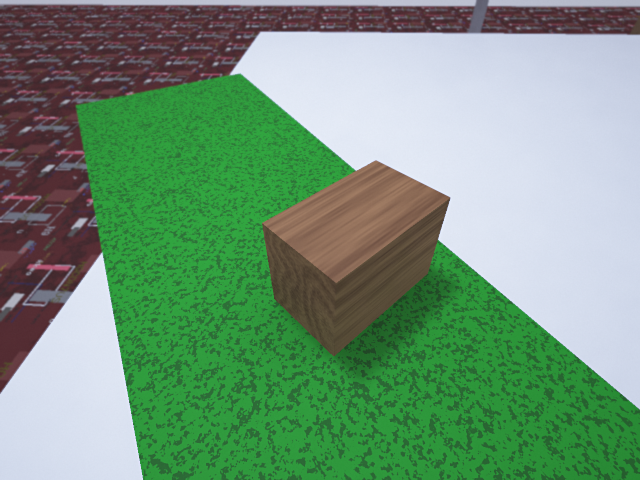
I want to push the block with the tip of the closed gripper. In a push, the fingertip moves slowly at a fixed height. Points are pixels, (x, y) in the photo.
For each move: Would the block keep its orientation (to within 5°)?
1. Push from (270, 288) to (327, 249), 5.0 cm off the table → Yes.
